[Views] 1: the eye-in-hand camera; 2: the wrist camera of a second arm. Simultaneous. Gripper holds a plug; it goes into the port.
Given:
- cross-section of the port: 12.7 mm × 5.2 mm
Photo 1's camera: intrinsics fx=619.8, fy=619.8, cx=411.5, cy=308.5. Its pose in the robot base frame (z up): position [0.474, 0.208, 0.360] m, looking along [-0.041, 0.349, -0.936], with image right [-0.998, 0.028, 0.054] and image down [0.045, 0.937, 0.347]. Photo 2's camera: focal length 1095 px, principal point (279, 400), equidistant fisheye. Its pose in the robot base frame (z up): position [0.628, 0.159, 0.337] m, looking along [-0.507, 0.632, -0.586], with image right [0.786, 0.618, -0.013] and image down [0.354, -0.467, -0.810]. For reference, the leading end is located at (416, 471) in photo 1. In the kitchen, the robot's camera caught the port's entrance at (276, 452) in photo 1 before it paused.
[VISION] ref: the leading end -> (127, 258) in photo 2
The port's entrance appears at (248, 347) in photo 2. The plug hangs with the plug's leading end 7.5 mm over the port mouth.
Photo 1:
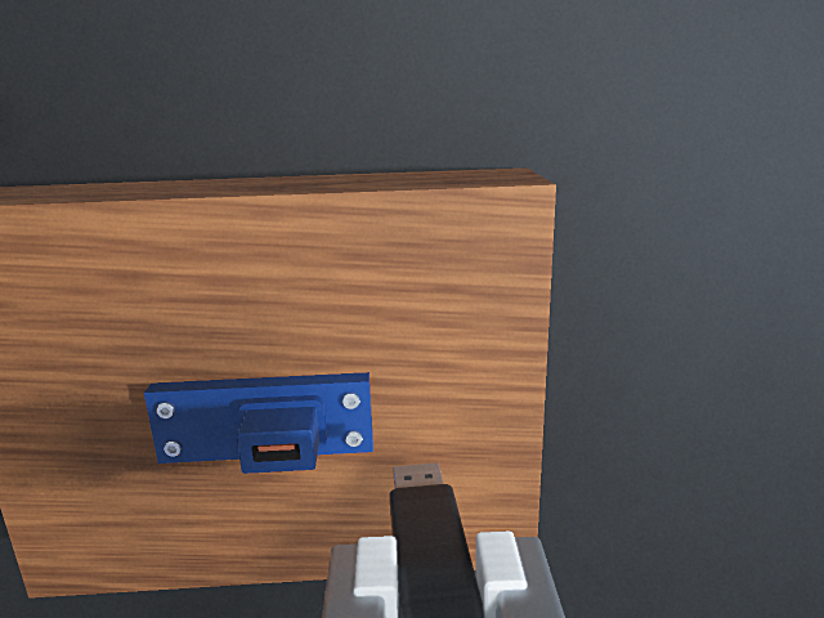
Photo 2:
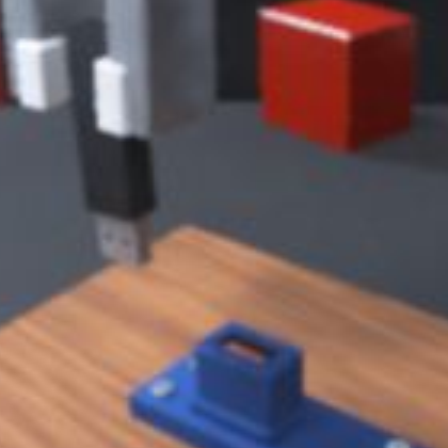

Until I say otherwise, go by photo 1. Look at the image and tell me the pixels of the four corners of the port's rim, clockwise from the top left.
(251, 445), (299, 443), (300, 459), (253, 462)

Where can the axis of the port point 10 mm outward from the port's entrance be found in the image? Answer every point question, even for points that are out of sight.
(270, 474)

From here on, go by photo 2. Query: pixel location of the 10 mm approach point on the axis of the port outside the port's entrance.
(247, 305)

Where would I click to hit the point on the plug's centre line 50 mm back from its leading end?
(101, 41)

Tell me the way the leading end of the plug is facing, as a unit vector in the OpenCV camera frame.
[0.05, 0.83, 0.56]

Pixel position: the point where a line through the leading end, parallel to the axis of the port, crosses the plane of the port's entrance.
(130, 287)

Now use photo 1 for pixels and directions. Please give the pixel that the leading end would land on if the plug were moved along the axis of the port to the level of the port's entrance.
(414, 455)

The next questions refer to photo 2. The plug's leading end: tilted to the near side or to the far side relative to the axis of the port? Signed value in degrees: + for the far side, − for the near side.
-1.9

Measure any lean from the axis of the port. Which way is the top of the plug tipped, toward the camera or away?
away

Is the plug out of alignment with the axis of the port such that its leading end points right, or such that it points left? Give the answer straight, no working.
Right

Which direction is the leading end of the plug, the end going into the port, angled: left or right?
right

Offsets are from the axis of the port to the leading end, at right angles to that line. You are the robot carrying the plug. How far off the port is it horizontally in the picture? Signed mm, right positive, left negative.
-24.5 mm

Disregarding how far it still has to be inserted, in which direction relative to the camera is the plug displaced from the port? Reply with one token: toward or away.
away

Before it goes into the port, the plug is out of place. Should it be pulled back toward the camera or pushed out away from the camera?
Pulled back
